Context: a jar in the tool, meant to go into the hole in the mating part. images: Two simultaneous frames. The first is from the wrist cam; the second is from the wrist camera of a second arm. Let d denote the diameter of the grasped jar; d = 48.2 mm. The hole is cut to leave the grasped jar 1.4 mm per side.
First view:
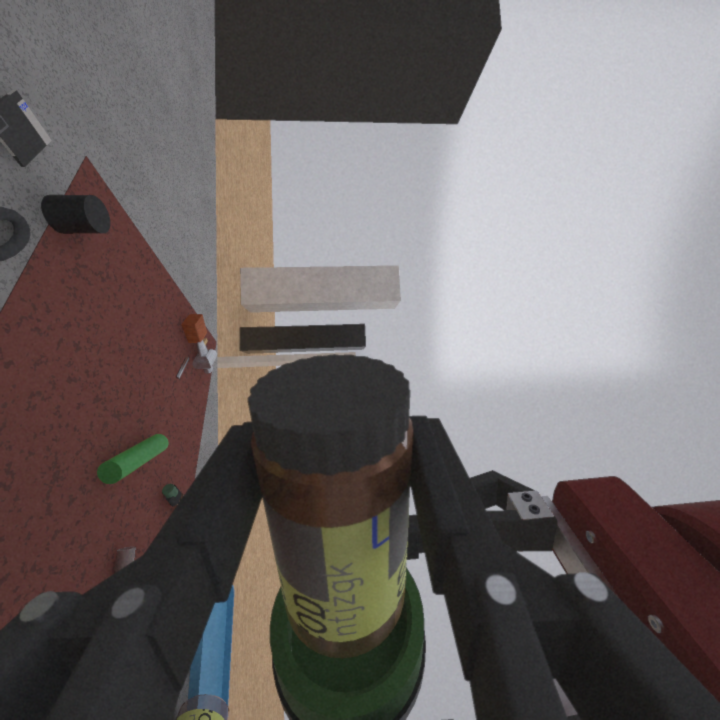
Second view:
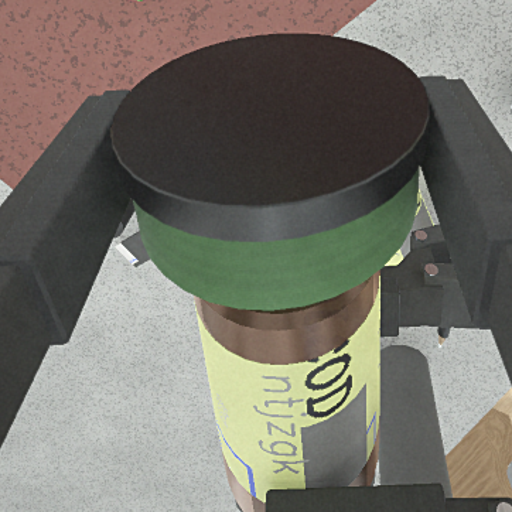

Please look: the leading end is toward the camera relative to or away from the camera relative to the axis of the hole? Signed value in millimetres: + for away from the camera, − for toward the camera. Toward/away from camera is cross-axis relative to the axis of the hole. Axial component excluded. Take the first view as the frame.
0
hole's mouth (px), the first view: (347, 608)
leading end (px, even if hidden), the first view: (345, 585)
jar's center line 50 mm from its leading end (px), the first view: (338, 496)
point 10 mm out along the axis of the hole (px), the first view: (346, 594)
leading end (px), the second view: (284, 228)
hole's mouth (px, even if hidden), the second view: (280, 178)
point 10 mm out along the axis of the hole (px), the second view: (282, 211)
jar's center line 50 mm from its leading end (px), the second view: (295, 362)
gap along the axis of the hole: 16 mm
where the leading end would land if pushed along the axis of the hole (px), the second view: (280, 178)
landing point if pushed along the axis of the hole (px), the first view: (347, 608)
